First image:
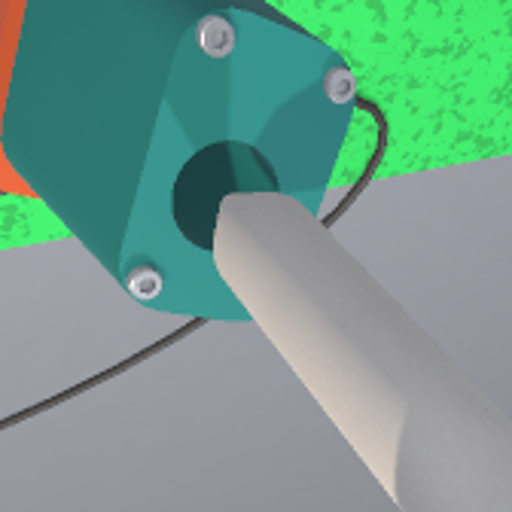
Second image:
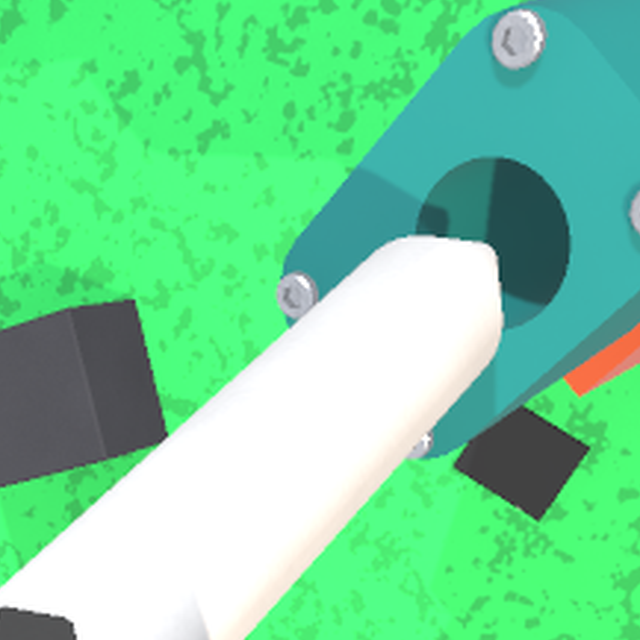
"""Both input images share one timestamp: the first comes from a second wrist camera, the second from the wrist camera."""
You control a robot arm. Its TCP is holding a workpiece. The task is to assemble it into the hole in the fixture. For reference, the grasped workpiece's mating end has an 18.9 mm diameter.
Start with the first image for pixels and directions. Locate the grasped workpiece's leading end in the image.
[233, 206]
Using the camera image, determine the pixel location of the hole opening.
[226, 198]
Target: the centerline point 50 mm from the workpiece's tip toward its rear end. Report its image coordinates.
[346, 338]
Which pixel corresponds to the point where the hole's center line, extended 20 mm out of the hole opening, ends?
[282, 248]
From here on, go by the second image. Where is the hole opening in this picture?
[489, 246]
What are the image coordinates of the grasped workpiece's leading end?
[478, 261]
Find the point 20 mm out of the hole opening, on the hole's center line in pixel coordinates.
[409, 289]
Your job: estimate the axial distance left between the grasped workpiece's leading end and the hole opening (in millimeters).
4 mm
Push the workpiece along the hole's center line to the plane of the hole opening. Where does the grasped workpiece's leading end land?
[494, 252]
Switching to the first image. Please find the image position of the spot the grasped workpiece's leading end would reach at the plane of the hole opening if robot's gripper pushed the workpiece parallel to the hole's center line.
[222, 196]
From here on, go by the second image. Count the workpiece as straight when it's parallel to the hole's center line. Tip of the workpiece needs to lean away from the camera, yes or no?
No
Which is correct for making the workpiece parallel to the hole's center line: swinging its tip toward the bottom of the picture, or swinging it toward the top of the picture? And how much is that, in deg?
down, 9 degrees
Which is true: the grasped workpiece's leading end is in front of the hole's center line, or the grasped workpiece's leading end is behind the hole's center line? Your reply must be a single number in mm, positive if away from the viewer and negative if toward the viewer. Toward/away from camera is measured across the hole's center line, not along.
0
